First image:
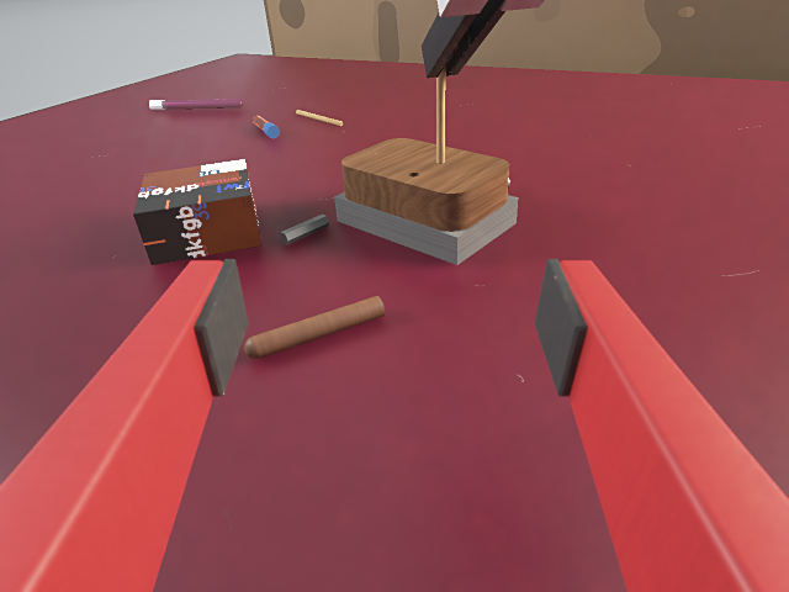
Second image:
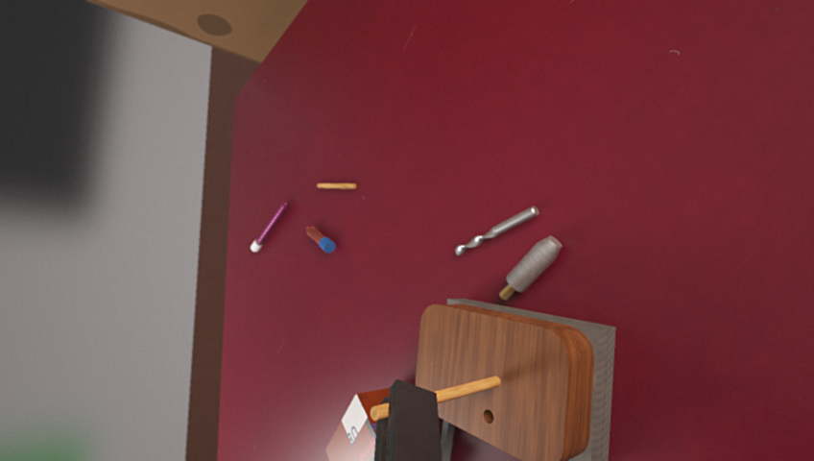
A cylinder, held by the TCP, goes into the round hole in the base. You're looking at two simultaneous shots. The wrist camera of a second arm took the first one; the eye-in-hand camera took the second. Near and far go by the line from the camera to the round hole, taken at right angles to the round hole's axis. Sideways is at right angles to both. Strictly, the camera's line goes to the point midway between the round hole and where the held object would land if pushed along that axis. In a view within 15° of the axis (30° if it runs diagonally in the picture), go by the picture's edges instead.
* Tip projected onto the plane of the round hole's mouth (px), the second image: (499, 380)
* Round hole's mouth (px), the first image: (413, 174)
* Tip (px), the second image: (496, 381)

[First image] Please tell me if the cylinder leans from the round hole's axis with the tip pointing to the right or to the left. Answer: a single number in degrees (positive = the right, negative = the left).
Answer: -1

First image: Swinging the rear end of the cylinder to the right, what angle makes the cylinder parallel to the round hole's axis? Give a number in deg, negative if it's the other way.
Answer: -1
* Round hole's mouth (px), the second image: (488, 416)

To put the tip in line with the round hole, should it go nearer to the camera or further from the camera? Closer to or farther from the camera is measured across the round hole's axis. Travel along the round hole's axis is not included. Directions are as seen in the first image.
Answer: Nearer

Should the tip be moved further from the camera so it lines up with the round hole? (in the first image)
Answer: No
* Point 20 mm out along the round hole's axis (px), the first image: (412, 136)
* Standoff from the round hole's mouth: 2.0 mm
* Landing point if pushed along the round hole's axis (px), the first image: (440, 166)

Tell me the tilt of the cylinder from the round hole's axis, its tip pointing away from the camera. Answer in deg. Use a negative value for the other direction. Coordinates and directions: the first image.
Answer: 2
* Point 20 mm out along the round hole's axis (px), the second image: (457, 425)
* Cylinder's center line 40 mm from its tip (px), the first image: (440, 84)
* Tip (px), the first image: (440, 162)
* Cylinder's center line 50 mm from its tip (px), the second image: (411, 403)
